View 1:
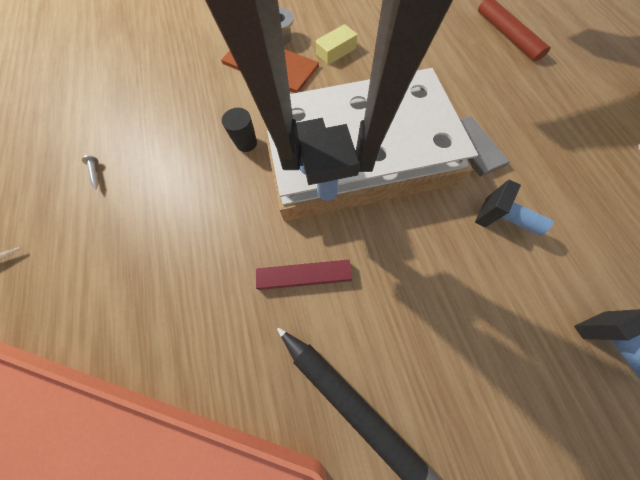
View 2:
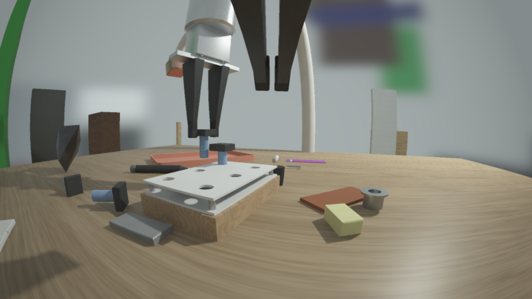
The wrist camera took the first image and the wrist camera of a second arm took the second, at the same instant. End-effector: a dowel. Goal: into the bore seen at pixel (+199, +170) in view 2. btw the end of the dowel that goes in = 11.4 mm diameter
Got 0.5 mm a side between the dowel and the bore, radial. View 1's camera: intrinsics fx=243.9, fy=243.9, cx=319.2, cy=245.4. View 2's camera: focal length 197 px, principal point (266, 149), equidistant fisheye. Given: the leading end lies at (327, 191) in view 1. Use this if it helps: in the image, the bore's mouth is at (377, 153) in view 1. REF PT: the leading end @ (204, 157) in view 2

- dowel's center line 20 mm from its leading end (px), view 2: (203, 141)
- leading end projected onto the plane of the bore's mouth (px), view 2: (204, 163)
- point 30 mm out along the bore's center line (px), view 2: (198, 141)
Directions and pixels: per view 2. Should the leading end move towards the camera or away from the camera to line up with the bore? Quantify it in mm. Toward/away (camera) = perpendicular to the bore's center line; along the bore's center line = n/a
towards, 44.3 mm
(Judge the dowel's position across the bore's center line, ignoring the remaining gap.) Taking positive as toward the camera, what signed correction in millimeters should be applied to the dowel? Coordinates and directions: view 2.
+44.3 mm
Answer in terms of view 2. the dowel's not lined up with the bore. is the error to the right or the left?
to the right
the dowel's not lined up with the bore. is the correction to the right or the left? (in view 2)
to the left
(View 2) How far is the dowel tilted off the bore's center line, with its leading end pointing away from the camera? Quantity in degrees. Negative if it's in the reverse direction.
0
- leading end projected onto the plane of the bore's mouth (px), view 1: (327, 198)
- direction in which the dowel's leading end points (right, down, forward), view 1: [0.03, 0.32, 0.95]
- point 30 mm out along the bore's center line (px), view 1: (388, 113)
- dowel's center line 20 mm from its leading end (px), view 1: (327, 169)
